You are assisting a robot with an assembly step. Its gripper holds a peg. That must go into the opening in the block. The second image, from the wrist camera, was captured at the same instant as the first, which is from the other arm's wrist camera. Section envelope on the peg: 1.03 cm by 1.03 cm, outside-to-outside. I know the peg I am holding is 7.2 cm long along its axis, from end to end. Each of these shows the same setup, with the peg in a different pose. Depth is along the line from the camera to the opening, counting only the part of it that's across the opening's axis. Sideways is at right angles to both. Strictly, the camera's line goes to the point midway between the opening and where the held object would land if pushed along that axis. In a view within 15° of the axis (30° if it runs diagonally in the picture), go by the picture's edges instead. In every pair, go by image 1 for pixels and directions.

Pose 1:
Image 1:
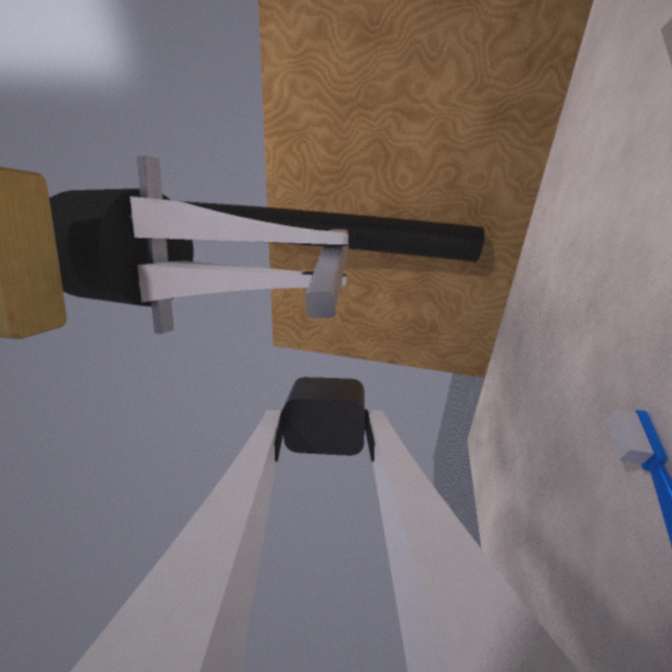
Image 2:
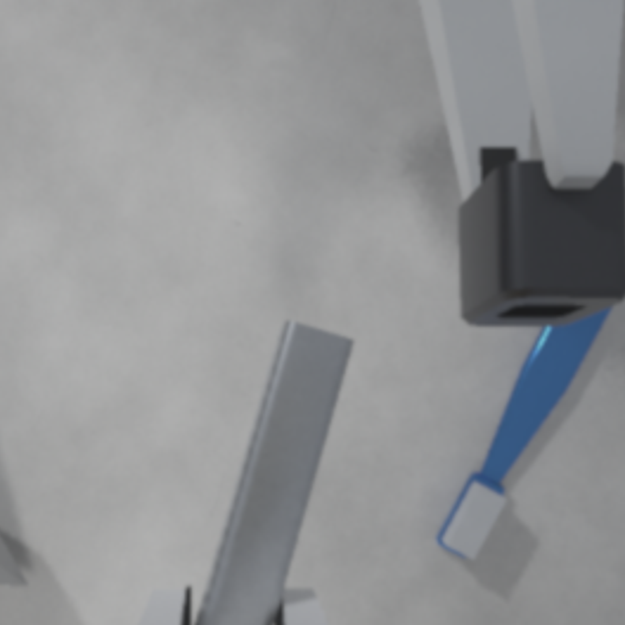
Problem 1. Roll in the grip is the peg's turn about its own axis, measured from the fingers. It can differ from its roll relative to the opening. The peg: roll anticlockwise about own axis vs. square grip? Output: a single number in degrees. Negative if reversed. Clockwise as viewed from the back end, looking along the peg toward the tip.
-2.8
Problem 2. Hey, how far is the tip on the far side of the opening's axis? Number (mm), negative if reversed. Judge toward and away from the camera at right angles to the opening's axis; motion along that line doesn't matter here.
-32.1
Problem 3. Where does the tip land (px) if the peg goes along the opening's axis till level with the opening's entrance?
(319, 307)
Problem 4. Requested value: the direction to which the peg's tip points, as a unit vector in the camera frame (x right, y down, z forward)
[-0.12, 0.52, -0.85]

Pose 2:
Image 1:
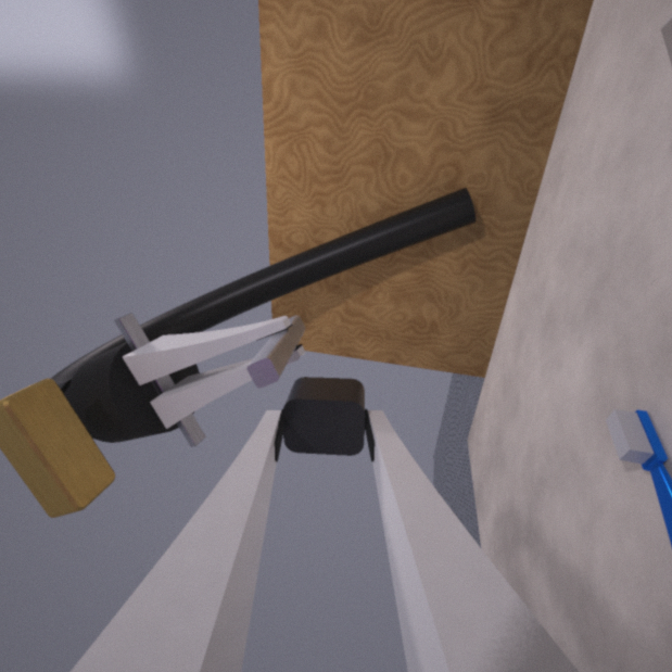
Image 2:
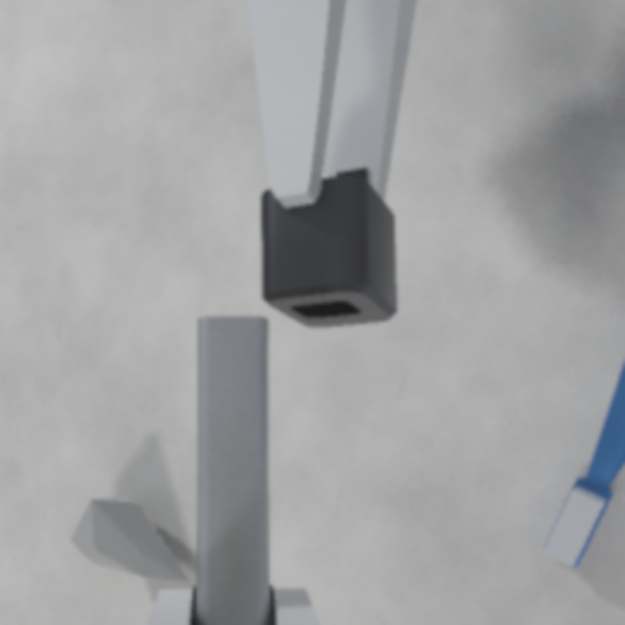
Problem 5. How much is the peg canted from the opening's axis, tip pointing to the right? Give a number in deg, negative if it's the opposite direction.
0.0
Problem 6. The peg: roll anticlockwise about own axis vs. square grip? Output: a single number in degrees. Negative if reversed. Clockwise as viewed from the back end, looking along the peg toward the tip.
0.0
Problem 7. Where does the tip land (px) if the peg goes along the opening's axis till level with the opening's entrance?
(258, 380)
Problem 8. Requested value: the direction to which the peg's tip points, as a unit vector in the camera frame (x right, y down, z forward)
[-0.09, 0.26, -0.96]

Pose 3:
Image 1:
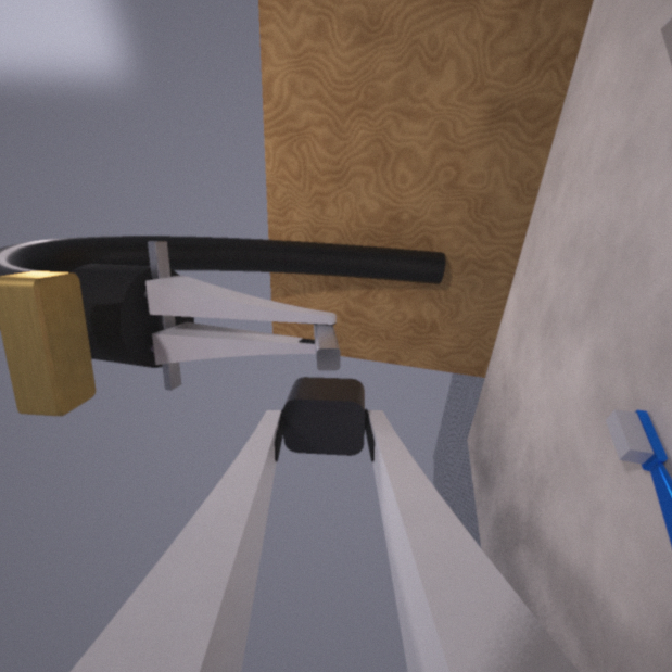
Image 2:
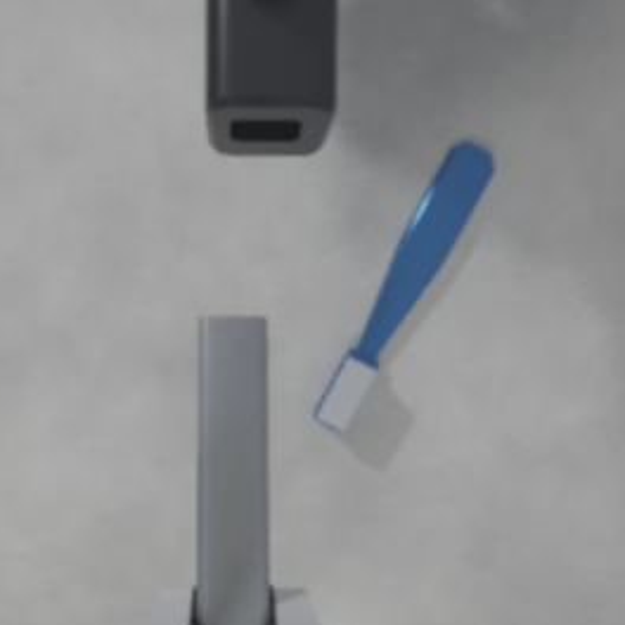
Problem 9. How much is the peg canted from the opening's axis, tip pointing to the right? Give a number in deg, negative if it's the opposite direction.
7.7
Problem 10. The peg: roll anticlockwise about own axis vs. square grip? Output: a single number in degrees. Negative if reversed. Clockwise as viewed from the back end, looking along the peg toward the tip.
0.0
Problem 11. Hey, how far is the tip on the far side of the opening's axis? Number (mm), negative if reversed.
-4.4
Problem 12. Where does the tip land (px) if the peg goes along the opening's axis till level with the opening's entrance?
(321, 387)
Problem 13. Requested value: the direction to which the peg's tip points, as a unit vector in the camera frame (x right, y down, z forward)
[0.05, 0.26, -0.96]

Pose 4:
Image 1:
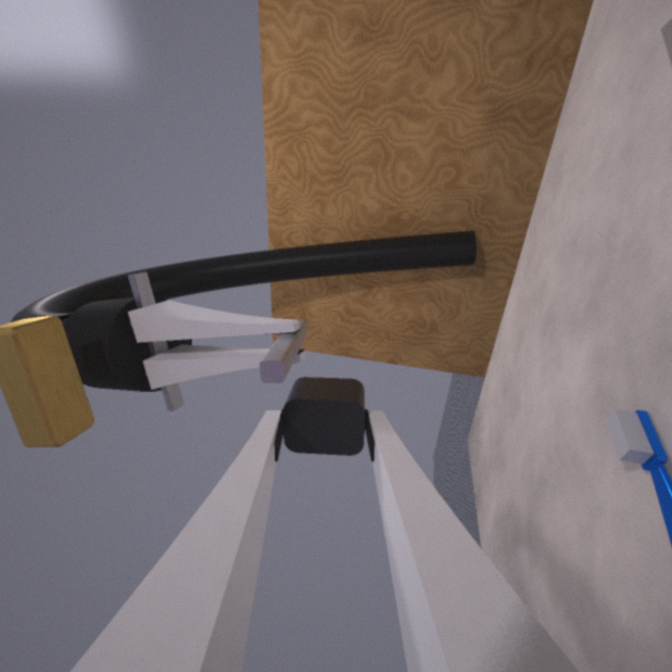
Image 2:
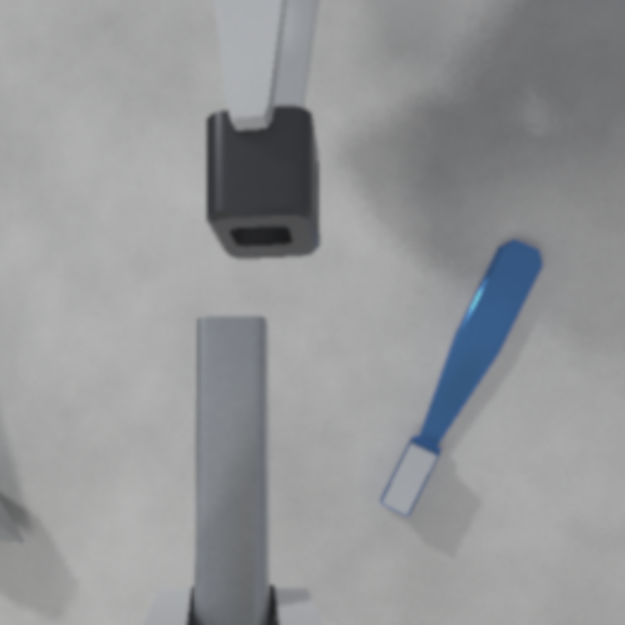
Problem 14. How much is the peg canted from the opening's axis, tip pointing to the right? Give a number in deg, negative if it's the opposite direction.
0.2
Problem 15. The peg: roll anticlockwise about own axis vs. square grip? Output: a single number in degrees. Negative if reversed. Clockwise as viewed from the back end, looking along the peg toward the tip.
5.8
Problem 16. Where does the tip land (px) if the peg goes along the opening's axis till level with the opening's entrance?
(258, 393)
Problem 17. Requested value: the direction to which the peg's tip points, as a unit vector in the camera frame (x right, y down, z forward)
[-0.09, 0.27, -0.96]

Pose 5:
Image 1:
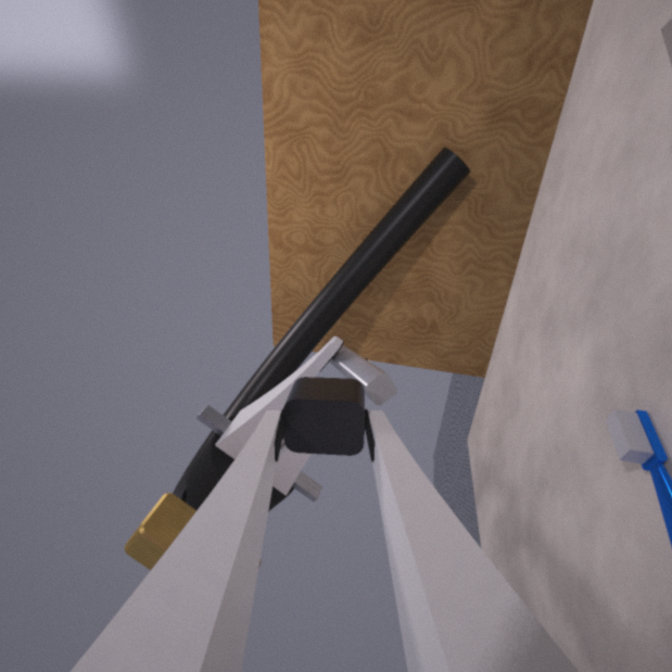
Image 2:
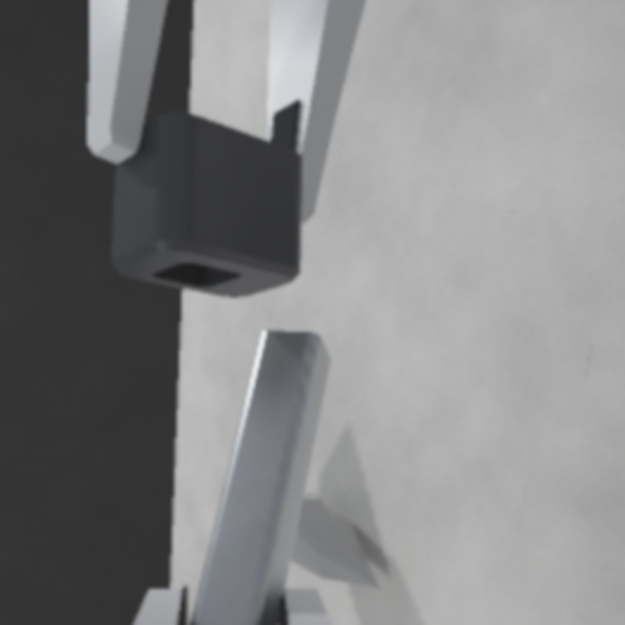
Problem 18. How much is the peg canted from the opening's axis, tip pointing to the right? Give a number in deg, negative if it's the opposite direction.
18.7
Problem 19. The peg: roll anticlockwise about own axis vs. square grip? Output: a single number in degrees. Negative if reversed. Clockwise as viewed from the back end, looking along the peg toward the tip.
19.8
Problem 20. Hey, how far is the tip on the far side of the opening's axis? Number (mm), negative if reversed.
-1.8
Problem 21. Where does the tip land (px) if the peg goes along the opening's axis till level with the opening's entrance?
(383, 398)
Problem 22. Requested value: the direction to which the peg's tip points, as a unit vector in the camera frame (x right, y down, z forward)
[0.24, 0.15, -0.96]
